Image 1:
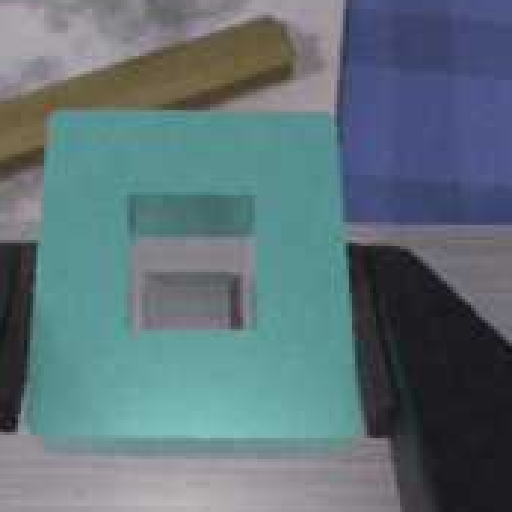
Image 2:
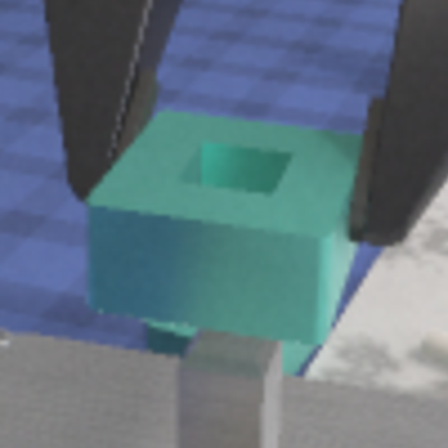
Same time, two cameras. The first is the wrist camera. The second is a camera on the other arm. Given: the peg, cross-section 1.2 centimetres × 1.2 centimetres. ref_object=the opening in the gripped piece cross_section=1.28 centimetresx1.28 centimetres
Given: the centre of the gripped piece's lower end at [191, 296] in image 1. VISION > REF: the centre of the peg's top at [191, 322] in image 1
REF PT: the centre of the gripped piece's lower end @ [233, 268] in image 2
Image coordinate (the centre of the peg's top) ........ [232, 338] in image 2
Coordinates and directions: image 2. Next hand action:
It's lined up and straight, so push it straight on.

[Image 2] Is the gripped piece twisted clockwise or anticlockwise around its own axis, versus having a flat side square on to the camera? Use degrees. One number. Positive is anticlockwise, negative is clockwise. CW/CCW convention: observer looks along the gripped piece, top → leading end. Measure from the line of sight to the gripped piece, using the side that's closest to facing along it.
-14

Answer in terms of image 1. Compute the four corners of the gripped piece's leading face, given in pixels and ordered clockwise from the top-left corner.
[63, 158], [321, 159], [342, 459], [40, 455]

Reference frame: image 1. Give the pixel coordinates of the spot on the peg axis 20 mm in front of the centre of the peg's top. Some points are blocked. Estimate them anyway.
[192, 279]

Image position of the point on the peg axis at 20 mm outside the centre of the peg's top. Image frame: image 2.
[235, 210]

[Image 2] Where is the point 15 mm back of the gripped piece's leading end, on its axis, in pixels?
[236, 168]

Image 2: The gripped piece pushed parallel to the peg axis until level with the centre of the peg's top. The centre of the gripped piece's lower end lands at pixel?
[231, 340]

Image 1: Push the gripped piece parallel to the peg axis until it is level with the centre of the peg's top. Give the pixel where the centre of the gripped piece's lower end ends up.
[191, 319]
